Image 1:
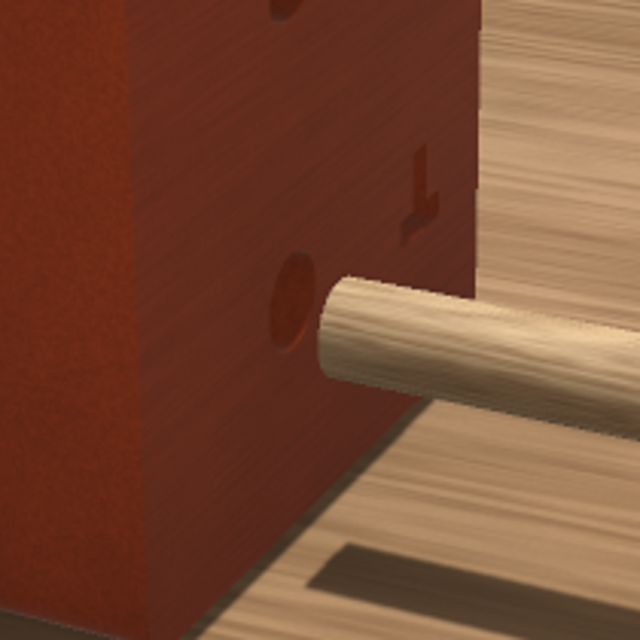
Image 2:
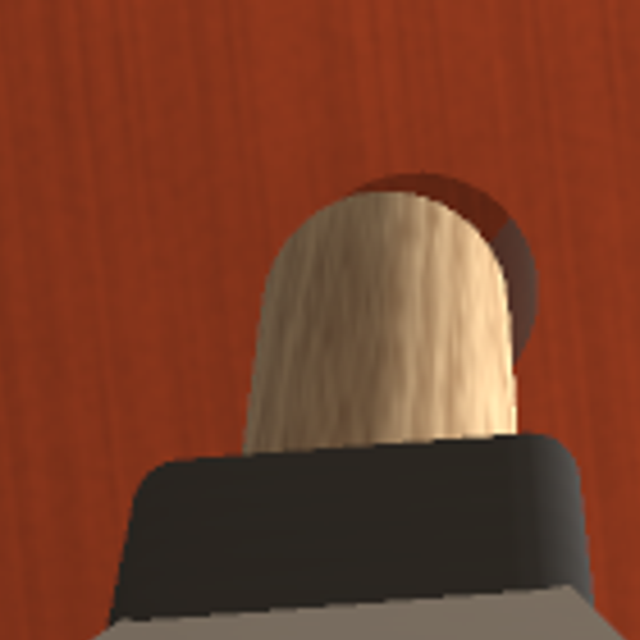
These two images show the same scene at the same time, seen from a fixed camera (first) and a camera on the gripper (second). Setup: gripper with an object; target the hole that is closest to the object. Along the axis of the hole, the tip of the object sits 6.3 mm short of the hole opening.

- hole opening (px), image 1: [292, 301]
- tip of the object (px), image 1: [340, 326]
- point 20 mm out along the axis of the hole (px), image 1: [461, 334]
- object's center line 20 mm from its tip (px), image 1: [511, 361]
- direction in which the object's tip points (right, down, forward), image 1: [-0.90, -0.20, 0.40]
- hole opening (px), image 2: [416, 293]
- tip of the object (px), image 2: [384, 313]
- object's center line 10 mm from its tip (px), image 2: [382, 391]
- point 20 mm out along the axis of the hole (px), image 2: [415, 450]
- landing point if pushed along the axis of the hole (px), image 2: [386, 269]
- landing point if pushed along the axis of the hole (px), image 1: [287, 316]

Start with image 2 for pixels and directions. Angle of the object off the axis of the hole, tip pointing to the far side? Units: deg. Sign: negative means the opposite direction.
0.0

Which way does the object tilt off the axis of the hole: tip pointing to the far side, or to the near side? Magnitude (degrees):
0.0 degrees

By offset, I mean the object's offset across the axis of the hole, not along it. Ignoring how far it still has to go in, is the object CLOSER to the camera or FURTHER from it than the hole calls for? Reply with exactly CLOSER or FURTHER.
CLOSER

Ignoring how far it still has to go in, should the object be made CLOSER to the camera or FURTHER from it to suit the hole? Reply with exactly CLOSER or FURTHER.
FURTHER
